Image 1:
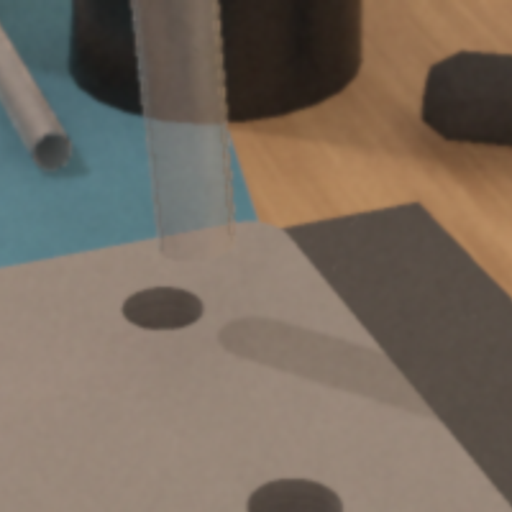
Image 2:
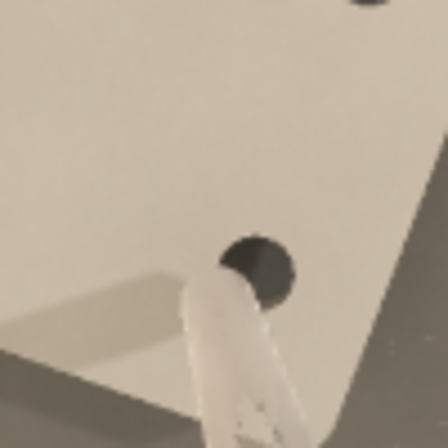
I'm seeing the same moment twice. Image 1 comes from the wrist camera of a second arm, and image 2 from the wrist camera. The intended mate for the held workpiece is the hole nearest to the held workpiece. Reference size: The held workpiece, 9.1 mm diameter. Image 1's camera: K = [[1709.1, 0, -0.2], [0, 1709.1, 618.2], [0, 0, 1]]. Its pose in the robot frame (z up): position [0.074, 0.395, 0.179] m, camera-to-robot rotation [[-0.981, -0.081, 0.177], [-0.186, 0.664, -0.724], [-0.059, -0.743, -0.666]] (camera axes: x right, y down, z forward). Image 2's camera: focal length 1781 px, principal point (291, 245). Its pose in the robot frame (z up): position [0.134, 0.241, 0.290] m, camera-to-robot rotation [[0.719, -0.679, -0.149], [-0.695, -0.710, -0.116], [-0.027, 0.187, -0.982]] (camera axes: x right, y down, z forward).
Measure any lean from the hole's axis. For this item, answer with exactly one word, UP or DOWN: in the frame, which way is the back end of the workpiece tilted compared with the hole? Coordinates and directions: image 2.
UP

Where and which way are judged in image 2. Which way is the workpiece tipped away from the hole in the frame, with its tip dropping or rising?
dropping

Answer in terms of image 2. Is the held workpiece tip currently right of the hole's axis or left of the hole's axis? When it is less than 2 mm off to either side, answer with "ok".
Left

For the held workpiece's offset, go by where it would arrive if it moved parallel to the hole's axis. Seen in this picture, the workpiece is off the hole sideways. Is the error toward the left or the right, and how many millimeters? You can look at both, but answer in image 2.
Toward the left, 4.2 mm

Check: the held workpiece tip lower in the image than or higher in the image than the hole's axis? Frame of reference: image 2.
Lower

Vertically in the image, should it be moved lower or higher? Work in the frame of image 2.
Higher

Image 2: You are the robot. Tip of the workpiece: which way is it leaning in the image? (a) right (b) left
b

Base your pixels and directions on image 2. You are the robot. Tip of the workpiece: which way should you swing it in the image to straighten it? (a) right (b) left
a
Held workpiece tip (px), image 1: (197, 243)
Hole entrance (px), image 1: (162, 308)
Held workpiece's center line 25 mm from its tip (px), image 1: (177, 30)
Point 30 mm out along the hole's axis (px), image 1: (164, 72)
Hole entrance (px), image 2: (255, 274)
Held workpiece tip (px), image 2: (217, 303)
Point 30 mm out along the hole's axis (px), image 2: (243, 329)
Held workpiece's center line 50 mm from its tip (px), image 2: (247, 403)
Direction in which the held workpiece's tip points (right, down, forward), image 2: [-0.10, -0.16, 0.98]
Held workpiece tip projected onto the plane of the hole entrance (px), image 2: (223, 286)
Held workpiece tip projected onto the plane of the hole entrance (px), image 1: (195, 317)
